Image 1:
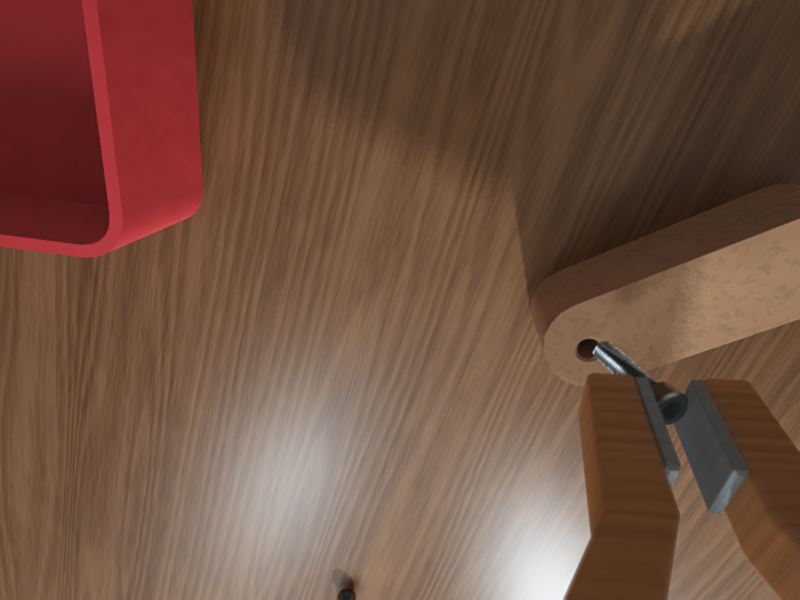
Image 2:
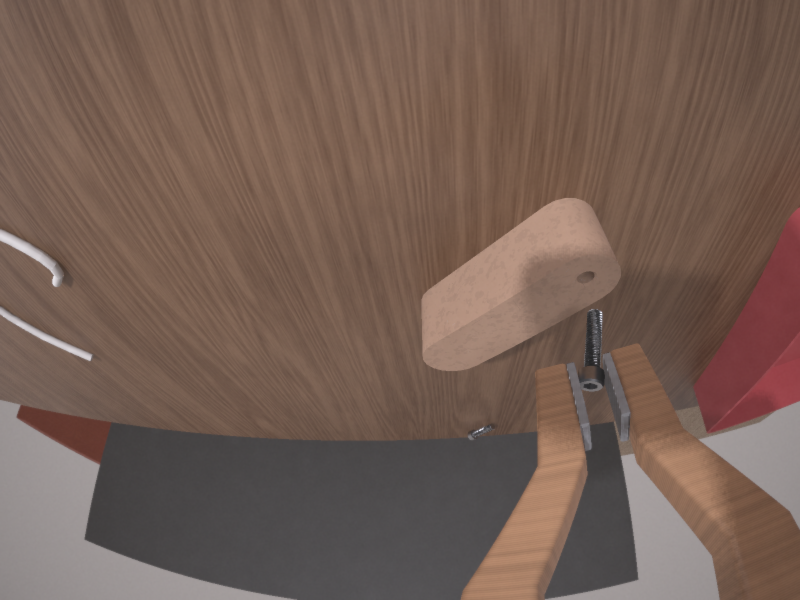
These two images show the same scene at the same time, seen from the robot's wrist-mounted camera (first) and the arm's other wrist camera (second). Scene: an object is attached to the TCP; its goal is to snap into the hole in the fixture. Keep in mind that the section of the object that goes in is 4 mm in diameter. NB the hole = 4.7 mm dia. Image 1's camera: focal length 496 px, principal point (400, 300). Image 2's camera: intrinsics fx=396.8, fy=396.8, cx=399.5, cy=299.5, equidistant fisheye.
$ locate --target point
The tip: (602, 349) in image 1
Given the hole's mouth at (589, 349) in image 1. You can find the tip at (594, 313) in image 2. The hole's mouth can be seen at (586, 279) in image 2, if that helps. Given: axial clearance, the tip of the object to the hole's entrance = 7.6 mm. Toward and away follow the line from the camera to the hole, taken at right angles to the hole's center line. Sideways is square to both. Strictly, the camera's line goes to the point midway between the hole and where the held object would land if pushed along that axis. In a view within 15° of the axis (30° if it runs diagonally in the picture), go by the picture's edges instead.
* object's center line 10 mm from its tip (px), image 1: (634, 377)
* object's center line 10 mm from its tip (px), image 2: (593, 349)
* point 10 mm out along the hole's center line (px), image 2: (597, 312)
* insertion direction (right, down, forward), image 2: [0.01, -0.79, 0.62]
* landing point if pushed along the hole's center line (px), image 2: (586, 288)
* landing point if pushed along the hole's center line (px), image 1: (592, 332)
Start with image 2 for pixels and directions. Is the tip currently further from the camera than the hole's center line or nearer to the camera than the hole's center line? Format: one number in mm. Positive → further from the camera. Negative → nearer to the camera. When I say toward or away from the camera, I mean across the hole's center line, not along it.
3.9
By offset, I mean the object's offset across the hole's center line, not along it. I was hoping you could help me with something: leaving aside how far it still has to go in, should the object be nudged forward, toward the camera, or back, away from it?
forward
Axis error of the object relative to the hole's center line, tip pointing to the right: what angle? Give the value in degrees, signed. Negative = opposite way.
16.6
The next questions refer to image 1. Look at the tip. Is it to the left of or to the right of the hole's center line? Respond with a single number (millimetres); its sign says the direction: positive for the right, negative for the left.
2.2
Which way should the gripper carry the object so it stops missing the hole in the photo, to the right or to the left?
It should carry it to the left.
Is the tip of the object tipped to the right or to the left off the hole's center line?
left
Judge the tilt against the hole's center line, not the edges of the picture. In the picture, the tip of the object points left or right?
left
